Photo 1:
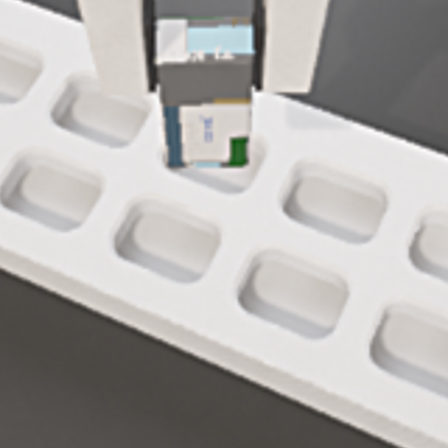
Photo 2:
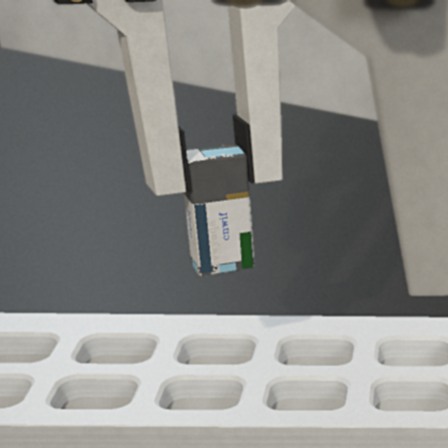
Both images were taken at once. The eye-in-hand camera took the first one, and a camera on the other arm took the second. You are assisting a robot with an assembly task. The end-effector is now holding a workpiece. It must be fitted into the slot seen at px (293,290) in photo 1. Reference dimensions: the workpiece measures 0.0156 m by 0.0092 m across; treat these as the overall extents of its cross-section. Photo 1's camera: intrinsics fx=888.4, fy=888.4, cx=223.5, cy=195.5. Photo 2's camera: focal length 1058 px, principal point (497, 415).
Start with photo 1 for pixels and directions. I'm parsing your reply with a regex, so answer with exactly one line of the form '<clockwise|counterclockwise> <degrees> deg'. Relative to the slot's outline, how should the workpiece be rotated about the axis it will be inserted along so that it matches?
clockwise 26.7 deg
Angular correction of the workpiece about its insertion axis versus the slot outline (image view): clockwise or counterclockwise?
clockwise
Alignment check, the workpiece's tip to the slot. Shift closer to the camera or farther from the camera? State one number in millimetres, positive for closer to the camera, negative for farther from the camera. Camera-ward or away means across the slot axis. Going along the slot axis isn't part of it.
+12.9
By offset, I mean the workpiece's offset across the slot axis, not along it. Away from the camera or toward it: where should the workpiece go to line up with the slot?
Toward it
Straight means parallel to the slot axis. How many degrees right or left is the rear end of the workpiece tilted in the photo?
2.0° right.
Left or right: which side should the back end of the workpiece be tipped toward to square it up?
Left
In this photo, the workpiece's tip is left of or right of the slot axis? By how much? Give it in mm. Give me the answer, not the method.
17.3 mm left
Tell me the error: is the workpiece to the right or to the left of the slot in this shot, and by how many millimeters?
To the left, 17.3 millimeters
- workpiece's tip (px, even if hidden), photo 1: (207, 148)
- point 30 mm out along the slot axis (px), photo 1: (298, 230)
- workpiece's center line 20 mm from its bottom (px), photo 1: (205, 85)
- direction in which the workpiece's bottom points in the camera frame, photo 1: [0.00, 0.48, 0.88]
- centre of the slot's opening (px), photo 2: (307, 392)
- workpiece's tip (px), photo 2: (223, 265)
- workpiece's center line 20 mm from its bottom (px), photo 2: (217, 197)
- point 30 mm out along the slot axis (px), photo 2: (299, 303)
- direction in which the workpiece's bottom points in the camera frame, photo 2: [-0.06, 0.83, 0.55]
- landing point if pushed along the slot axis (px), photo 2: (238, 383)
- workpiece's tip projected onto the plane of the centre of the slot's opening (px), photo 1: (215, 238)
